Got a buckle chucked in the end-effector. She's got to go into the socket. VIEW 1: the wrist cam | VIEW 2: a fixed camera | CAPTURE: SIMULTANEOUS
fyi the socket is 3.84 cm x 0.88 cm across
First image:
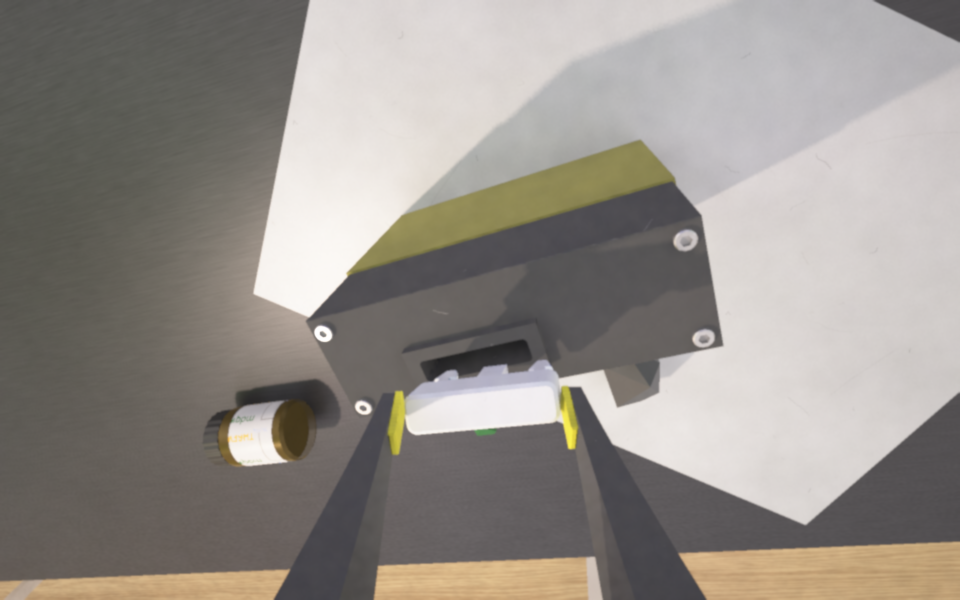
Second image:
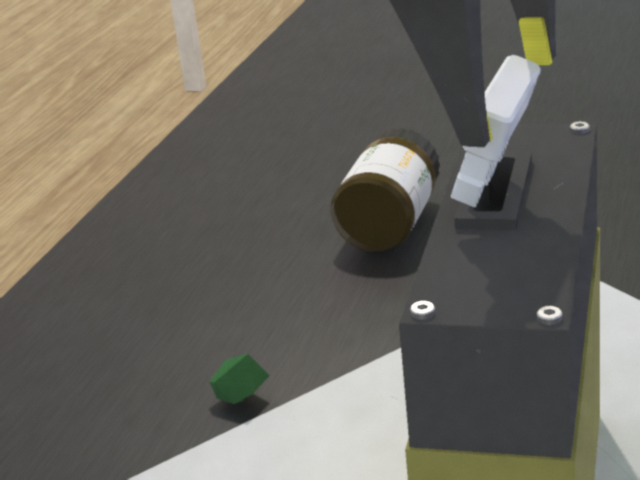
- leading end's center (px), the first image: (497, 377)
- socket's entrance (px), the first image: (474, 361)
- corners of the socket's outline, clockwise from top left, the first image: (418, 362), (525, 338), (533, 360), (428, 382)
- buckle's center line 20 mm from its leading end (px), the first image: (487, 395)
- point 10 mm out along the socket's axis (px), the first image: (470, 379)
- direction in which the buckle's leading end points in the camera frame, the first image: [0.18, -0.11, 0.98]
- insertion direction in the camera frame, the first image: [0.14, -0.45, 0.88]
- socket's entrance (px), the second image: (494, 183)
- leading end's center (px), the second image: (477, 176)
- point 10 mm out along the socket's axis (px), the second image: (493, 153)
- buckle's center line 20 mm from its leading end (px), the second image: (497, 121)
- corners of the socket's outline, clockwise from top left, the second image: (488, 157), (515, 157), (501, 211), (472, 211)
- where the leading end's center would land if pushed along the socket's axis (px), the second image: (478, 193)
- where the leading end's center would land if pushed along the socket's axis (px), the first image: (499, 367)

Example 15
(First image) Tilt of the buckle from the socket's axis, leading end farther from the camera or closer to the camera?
farther

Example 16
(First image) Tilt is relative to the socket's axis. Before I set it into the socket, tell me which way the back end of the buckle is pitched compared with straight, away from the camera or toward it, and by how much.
Toward the camera by 19.6°

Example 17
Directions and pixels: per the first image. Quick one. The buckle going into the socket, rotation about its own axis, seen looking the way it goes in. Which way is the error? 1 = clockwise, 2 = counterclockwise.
1

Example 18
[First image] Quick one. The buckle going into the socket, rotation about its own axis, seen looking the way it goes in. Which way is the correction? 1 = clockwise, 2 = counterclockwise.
2

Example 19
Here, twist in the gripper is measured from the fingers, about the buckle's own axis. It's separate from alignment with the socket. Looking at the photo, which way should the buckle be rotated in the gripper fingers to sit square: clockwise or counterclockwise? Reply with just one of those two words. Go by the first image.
clockwise

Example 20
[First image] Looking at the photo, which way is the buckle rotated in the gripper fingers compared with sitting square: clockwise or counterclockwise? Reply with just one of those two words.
counterclockwise

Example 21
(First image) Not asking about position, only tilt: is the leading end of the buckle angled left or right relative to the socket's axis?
right

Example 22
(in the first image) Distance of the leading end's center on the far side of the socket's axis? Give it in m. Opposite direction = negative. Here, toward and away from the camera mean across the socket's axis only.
0.0000

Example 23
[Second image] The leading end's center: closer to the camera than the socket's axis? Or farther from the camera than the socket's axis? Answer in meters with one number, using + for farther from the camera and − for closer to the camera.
-0.0066

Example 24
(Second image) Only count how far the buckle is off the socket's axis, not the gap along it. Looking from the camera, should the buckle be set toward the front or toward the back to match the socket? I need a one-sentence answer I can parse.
It should be set toward the back.
